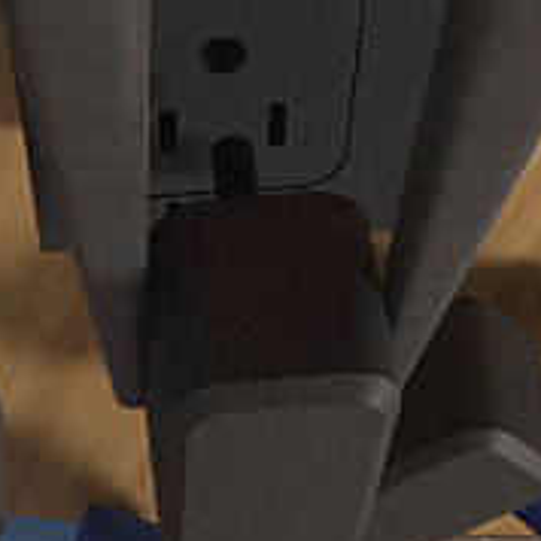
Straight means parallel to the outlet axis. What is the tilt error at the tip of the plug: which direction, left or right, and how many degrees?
Left, 3.3°

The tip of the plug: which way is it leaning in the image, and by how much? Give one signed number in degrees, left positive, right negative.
3.3°

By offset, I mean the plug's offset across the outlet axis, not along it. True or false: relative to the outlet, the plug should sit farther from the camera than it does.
False

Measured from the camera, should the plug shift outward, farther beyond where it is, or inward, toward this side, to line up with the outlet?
Inward

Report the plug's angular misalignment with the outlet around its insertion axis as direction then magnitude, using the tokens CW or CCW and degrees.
CW 2.5

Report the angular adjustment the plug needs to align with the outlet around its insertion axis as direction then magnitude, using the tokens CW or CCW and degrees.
CCW 2.5
